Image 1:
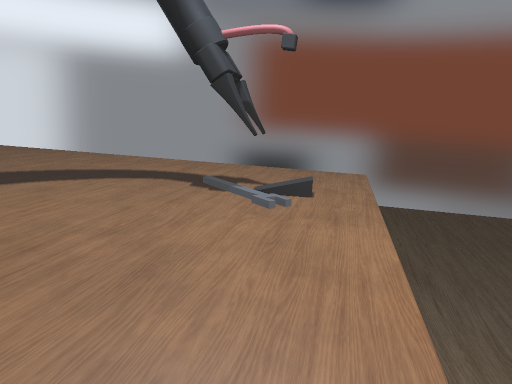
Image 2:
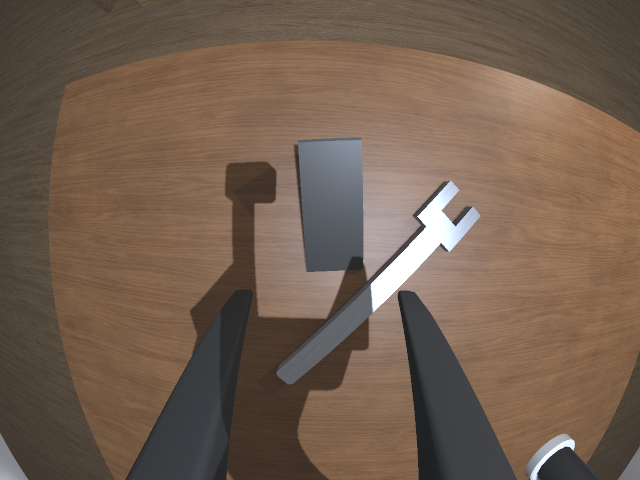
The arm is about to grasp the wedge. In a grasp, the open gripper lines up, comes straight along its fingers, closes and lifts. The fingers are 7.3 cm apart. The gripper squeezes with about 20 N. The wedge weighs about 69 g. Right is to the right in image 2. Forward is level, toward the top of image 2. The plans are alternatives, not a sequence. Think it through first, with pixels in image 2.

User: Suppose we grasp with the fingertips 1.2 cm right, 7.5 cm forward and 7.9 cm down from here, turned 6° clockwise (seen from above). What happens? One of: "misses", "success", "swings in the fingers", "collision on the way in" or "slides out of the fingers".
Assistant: Open fingertips: (292, 162) and (388, 173)
Their height above the table: 1.8 cm
Way in: clear.
The fingers overlap it by 0.9 cm from their tips.
Width at the pads: 4.7 cm
Once gripped, the pads press on it about 5° from head-on.
Weight: about 69 g
Center of mass: (331, 190)
The pads can hold that.
Answer: success

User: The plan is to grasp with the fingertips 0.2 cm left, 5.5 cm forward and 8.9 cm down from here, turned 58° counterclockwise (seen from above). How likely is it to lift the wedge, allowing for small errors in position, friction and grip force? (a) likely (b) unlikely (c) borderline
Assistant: Open fingertips: (298, 233) and (348, 156)
Their height above the table: 0.8 cm
Way in: a finger hits the wedge at (362, 159).
Answer: b

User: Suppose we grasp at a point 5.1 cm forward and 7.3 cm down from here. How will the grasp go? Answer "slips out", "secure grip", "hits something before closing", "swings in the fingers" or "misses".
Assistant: Open fingertips: (276, 198) and (375, 198)
Their height above the table: 2.4 cm
Way in: clear.
Between the pads: nothing. They close 0.4 cm short of it.
Answer: misses

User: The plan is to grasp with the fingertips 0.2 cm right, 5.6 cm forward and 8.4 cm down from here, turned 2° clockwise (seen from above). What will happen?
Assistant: Open fingertips: (280, 190) and (374, 194)
Their height above the table: 1.2 cm
Way in: clear.
The fingers overlap it by 0.9 cm from their tips.
Width at the pads: 4.6 cm
Once gripped, the pads press on it about 5° from head-on.
Weight: about 69 g
Center of mass: (331, 190)
The pads can hold that.
Answer: It's held firmly, and lifts cleanly.

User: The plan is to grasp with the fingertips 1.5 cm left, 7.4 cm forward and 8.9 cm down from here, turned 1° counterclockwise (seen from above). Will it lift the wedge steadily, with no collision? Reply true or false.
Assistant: Open fingertips: (260, 172) and (352, 169)
Their height above the table: 0.7 cm
Way in: a finger hits the wedge at (355, 182).
Answer: false

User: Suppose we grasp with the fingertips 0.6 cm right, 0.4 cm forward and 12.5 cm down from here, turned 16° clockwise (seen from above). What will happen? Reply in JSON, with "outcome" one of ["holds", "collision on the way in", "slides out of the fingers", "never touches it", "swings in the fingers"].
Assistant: Open fingertips: (293, 242) and (369, 263)
Their height above the table: -2.8 cm
Way in: a finger hits the wrench at (371, 307).
Answer: {"outcome": "collision on the way in"}
